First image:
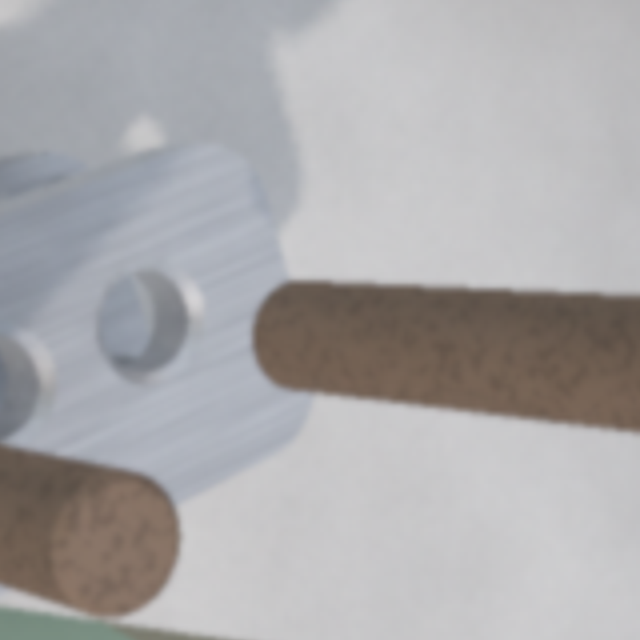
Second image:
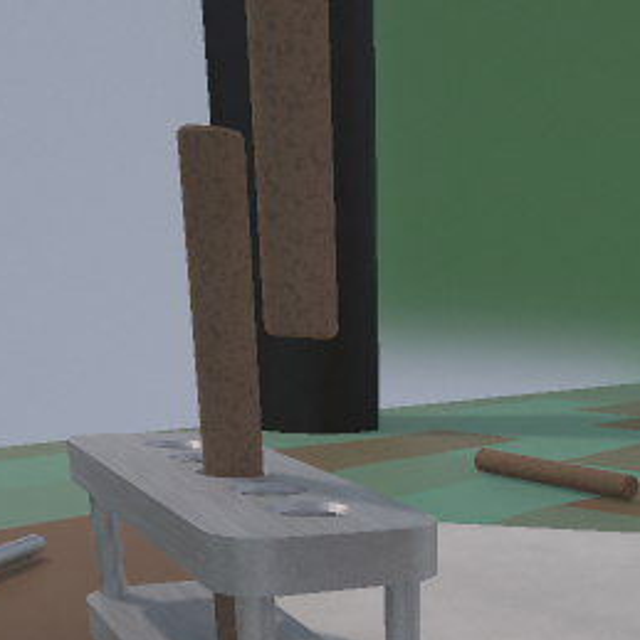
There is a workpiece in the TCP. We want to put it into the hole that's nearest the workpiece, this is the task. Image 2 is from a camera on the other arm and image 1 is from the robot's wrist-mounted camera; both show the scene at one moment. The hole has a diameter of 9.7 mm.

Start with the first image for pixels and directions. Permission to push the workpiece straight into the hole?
Yes. It's lined up and straight, so guide it straight in.
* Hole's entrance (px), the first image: [151, 322]
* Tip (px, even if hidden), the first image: [292, 334]
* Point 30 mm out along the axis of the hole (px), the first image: [344, 337]
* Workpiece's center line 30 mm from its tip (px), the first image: [537, 355]
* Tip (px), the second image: [301, 336]
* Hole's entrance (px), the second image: [309, 509]
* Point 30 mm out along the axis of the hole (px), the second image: [300, 274]
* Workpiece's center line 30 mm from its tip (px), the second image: [290, 69]
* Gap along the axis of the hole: 22.6 mm
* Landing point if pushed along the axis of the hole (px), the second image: [309, 509]
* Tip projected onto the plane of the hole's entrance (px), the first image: [152, 323]
